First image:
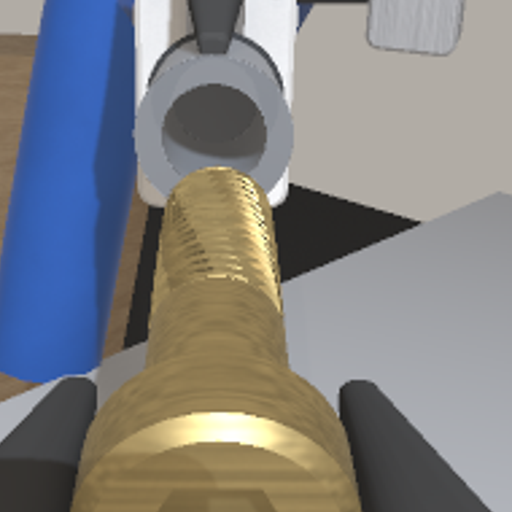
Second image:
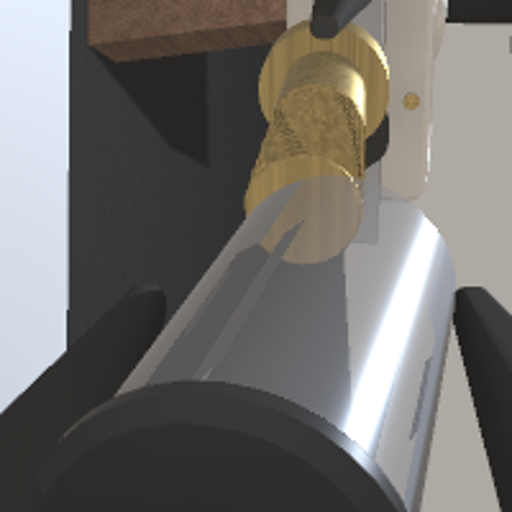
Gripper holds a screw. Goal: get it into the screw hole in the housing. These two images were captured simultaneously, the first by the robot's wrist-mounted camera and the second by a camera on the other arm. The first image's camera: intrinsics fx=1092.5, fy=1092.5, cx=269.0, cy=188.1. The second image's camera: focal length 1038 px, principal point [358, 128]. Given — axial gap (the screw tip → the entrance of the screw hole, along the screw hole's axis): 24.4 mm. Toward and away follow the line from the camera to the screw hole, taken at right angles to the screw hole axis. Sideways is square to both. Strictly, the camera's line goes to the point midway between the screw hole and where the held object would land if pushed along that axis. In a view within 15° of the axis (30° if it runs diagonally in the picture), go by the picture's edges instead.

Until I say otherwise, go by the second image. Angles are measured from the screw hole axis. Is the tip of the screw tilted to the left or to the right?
The tip is tilted to the right.
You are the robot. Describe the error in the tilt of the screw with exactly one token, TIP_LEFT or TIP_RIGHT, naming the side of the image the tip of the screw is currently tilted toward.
TIP_RIGHT
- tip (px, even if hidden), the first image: [217, 214]
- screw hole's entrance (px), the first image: [214, 136]
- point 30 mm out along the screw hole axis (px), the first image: [213, 163]
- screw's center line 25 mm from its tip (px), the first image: [217, 272]
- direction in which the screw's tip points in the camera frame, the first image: [-0.04, -0.35, 0.94]
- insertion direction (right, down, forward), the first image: [-0.04, -0.21, 0.98]
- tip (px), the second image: [303, 211]
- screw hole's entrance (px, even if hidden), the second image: [340, 285]
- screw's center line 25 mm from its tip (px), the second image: [311, 163]
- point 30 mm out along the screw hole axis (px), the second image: [372, 210]
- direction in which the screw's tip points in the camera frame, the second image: [-0.01, 0.28, -0.96]
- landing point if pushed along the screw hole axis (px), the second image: [266, 272]
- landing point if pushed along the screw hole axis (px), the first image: [217, 187]
